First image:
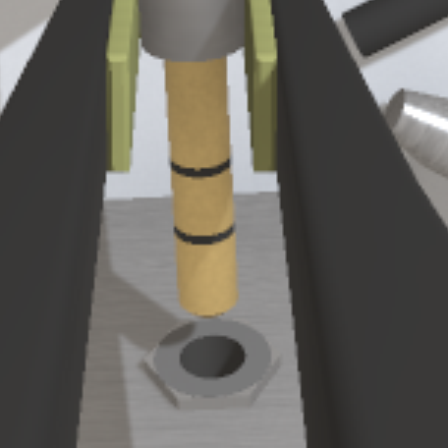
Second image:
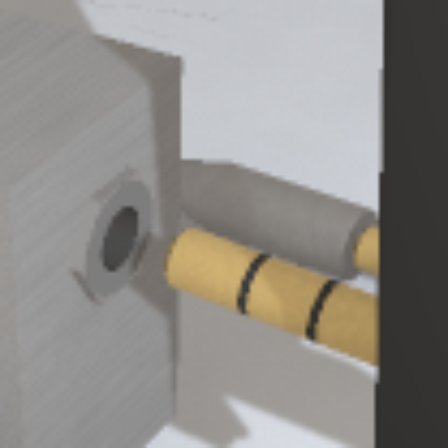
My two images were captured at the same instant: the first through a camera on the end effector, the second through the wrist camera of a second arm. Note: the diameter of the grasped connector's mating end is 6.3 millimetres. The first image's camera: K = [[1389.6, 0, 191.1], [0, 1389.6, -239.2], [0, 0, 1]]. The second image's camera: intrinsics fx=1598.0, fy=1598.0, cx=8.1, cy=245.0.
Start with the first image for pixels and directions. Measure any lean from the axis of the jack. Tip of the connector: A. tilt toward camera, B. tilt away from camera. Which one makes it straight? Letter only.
B
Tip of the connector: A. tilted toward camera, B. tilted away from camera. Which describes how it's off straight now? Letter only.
A
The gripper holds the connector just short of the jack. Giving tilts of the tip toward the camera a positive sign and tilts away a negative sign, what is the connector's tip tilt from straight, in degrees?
+2°
